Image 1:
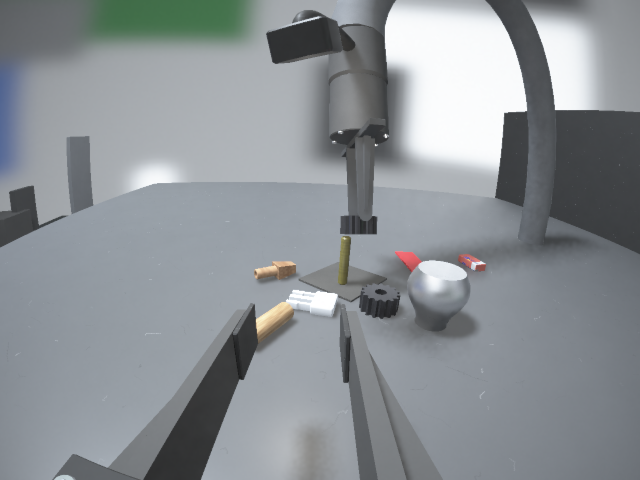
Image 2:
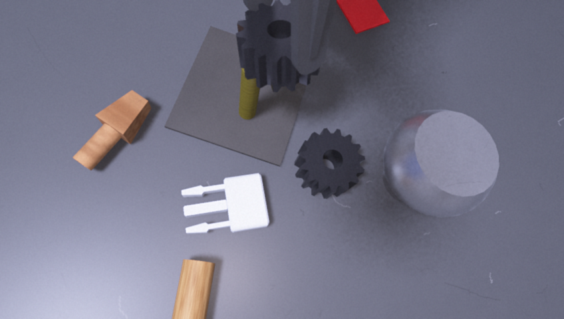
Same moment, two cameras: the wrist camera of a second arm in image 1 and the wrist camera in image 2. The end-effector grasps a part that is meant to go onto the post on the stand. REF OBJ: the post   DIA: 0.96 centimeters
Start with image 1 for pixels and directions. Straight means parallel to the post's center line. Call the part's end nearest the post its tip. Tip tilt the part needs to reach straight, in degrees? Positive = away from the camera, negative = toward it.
+14°

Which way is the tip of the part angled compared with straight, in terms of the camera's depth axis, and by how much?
Toward the camera, 14°

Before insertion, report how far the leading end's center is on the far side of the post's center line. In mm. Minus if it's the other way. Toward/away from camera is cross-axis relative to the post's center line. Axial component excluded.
-2.7

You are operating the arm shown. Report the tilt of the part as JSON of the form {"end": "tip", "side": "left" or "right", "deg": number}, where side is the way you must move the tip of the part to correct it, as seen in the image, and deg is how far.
{"end": "tip", "side": "left", "deg": 4}

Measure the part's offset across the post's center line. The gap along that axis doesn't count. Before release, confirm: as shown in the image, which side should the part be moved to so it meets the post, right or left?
Left

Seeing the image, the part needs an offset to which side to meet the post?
The left
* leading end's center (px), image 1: (358, 234)
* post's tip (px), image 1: (346, 236)
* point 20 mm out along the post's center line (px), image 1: (348, 216)
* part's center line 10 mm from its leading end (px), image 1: (358, 223)
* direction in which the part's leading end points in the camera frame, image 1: [-0.01, 1.00, 0.07]
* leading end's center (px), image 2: (280, 60)
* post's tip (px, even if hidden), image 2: (252, 65)
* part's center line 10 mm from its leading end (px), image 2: (280, 42)
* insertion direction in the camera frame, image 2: [-0.14, 0.30, 0.94]
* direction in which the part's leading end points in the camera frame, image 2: [0.00, 0.50, 0.87]
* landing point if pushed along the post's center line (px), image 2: (279, 66)
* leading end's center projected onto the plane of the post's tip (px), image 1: (358, 238)

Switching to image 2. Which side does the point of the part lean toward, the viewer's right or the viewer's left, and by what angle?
The viewer's right, 10°
